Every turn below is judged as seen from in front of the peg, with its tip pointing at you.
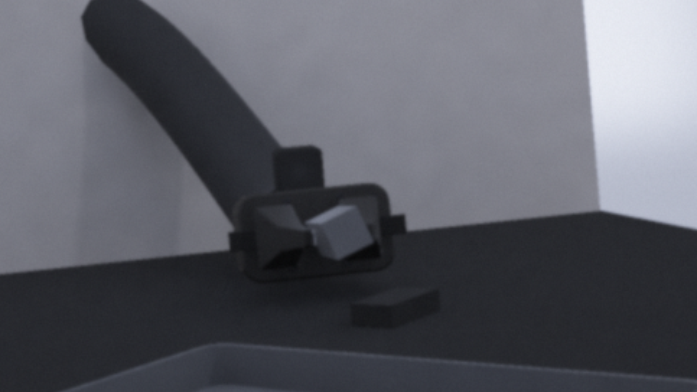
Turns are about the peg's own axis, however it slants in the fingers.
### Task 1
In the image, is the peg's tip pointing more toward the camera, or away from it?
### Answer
Toward
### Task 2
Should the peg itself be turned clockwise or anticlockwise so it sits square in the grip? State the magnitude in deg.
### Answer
Clockwise, 20°
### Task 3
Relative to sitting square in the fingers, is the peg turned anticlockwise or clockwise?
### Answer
Anticlockwise
